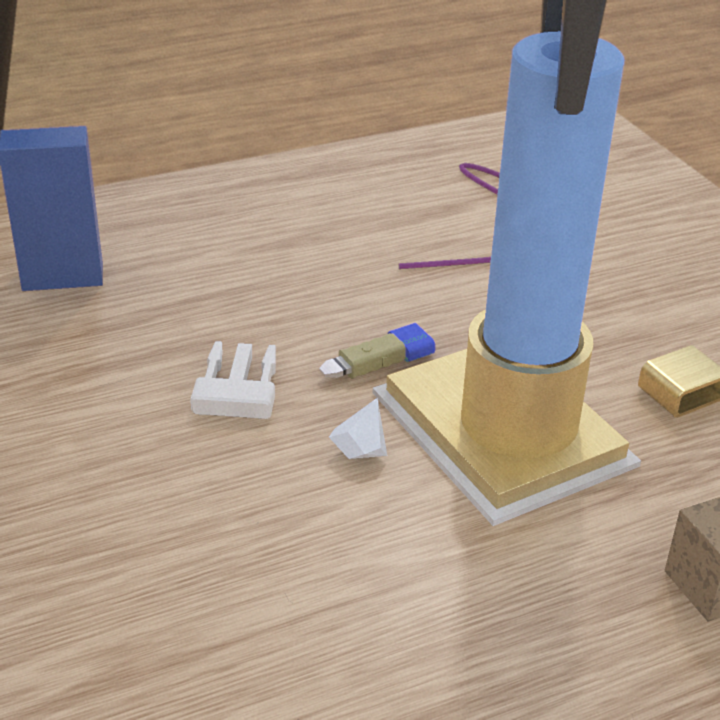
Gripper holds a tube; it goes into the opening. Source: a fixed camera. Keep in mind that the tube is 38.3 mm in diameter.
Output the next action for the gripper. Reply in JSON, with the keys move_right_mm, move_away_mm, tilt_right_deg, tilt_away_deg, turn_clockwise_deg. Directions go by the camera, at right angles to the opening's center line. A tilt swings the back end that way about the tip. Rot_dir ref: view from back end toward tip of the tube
{"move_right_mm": 0.0, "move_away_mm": 0.0, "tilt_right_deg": 0, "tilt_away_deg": 0, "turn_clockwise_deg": 0}
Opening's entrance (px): x=530, y=336
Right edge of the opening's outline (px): x=579, y=342
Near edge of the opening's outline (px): x=526, y=364
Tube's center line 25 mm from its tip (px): x=537, y=284
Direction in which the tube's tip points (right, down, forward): [-0.02, 0.80, 0.60]
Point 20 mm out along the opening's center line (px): x=536, y=295
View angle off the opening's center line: 54.7°
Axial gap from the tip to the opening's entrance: 0.0002 m
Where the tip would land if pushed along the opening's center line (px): x=530, y=336
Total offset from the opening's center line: 0.0000 m
